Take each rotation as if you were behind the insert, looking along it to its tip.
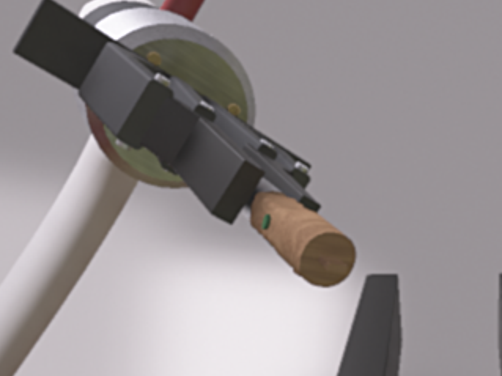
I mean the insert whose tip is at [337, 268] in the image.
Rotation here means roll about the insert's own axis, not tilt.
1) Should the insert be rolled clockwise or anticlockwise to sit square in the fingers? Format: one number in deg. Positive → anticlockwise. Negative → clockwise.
17
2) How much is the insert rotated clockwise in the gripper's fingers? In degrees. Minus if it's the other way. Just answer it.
17
